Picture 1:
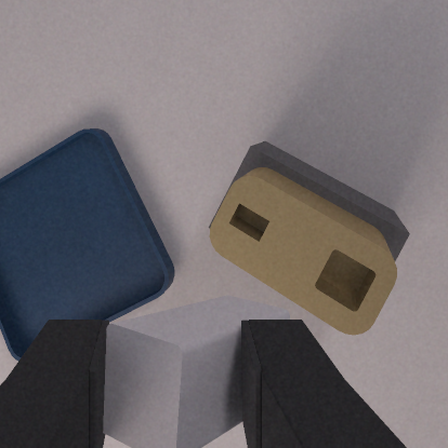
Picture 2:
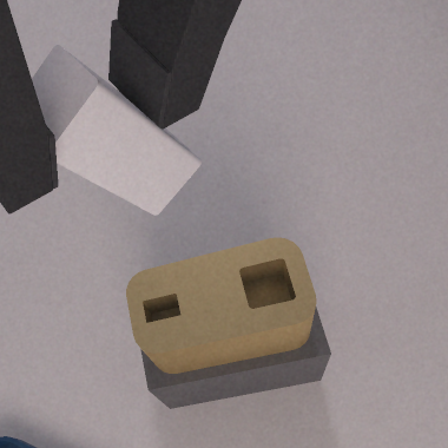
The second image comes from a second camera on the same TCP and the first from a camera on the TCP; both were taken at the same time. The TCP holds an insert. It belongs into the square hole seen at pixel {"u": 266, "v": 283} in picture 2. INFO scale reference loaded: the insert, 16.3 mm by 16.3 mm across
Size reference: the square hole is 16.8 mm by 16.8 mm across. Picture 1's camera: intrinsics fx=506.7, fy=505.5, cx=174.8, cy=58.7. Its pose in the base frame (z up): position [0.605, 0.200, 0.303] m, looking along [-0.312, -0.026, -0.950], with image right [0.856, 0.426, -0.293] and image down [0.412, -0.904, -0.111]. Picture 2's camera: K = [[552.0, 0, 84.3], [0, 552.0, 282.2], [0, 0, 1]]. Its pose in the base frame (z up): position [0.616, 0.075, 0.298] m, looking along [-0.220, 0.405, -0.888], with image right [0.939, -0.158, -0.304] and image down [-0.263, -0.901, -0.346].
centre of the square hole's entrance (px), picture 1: (345, 280)
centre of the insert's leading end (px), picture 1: (253, 342)
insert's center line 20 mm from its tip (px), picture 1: (201, 363)
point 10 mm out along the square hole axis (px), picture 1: (345, 288)
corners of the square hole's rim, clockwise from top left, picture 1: (334, 247), (377, 273), (356, 313), (313, 287)
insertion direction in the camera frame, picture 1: [0.29, 0.11, 0.95]
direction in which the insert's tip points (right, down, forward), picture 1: [0.61, 0.23, 0.76]
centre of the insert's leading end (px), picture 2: (159, 170)
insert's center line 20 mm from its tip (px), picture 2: (108, 137)
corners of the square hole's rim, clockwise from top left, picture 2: (238, 268), (284, 257), (296, 299), (249, 309)
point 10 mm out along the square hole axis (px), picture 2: (266, 273)
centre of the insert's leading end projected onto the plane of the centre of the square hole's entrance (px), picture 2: (203, 296)
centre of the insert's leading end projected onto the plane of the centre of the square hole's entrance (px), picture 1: (288, 243)
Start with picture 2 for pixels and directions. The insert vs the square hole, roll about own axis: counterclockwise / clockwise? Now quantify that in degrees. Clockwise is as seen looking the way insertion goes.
27° counterclockwise
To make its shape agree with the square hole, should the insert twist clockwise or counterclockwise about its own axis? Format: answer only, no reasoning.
clockwise
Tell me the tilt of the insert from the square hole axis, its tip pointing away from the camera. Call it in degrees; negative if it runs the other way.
4
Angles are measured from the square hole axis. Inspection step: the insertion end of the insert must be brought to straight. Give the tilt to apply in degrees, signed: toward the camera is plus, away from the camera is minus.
4°
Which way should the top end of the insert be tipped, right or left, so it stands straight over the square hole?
It should be tipped right.
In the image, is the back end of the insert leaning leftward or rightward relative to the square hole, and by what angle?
Leftward, 22°
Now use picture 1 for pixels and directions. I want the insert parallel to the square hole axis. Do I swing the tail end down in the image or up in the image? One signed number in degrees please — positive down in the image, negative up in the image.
8
